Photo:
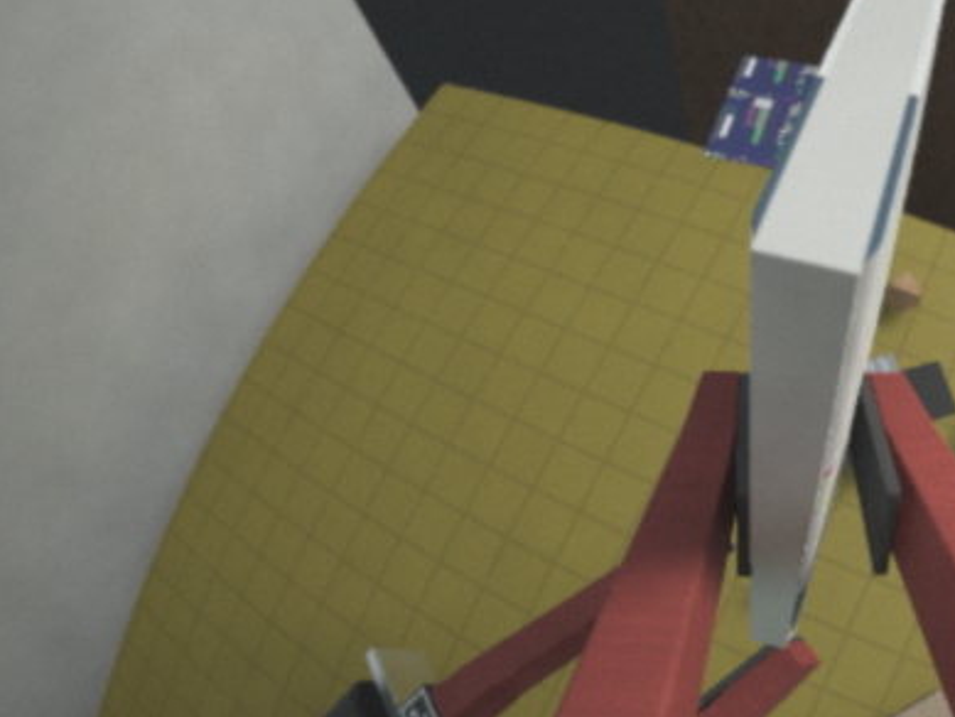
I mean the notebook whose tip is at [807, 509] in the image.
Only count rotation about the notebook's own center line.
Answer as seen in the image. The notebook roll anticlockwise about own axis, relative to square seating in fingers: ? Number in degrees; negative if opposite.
-16.7
